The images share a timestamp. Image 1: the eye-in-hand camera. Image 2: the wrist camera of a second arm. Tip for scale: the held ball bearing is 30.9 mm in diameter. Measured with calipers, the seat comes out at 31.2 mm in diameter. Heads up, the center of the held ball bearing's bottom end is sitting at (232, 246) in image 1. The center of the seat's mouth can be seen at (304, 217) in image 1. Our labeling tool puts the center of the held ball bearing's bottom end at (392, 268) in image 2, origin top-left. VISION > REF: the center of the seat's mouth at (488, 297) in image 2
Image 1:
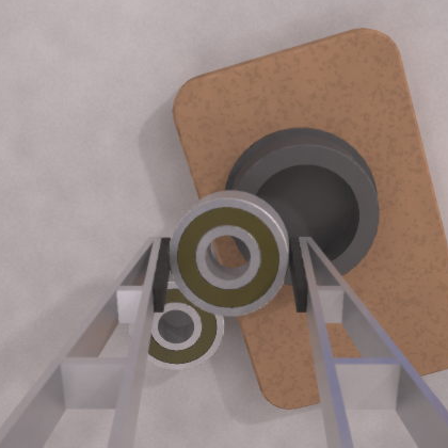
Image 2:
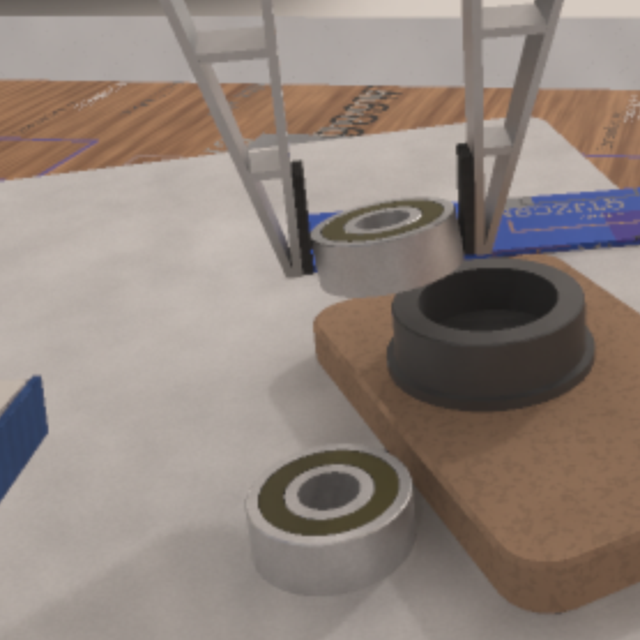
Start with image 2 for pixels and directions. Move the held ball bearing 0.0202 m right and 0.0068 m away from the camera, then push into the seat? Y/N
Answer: No. Tilt the held ball bearing's rear end 7° right and 6° towards the camera, pivoting on its leading end. Then make that move, and push it straight in.
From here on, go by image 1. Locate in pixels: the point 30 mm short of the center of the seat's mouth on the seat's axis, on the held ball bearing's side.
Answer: (318, 258)
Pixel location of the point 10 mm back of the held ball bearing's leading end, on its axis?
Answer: (228, 256)
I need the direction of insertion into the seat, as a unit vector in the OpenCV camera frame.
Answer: [0.01, -0.20, 0.98]
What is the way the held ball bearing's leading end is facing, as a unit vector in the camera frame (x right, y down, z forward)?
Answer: [0.11, -0.08, 0.99]
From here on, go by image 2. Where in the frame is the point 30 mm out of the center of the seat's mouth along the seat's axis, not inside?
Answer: (481, 169)
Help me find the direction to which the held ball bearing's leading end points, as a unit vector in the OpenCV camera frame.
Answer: [0.17, 0.96, 0.24]
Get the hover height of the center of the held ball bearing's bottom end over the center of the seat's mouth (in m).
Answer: 0.0117
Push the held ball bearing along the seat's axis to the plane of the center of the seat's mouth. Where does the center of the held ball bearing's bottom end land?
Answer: (396, 318)
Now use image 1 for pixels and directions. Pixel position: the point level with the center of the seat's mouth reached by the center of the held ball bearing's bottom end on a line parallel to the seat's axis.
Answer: (231, 231)
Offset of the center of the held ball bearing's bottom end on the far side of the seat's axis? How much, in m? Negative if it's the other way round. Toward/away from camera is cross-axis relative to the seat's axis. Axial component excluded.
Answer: 0.0008
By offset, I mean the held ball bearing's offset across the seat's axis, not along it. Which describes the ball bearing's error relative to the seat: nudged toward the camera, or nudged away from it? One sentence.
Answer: It's nudged away from the camera.
